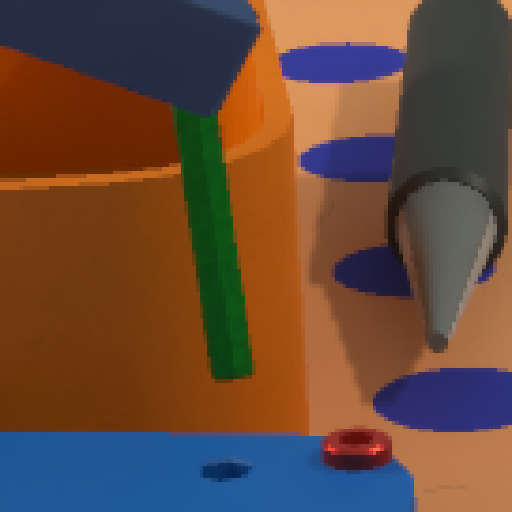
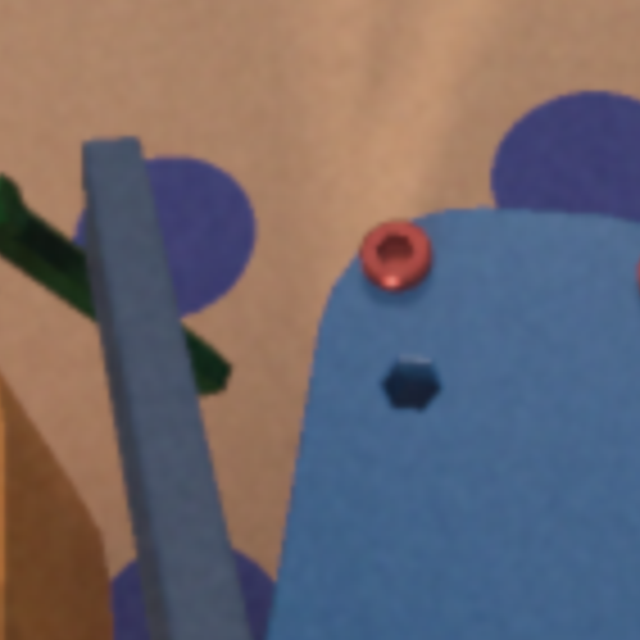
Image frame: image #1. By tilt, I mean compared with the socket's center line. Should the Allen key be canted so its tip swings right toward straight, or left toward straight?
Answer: Left
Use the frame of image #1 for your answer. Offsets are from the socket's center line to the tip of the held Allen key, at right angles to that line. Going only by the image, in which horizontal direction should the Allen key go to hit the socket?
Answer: Leftward
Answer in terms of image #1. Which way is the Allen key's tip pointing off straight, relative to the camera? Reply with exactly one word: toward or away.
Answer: toward
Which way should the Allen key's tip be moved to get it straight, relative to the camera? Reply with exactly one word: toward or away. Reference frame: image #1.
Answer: away
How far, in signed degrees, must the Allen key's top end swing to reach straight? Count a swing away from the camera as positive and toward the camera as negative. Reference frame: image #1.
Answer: -14°
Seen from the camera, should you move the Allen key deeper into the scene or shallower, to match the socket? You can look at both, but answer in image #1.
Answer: Shallower
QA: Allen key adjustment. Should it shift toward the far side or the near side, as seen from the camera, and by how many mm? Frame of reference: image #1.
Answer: Near side, 15.3 mm
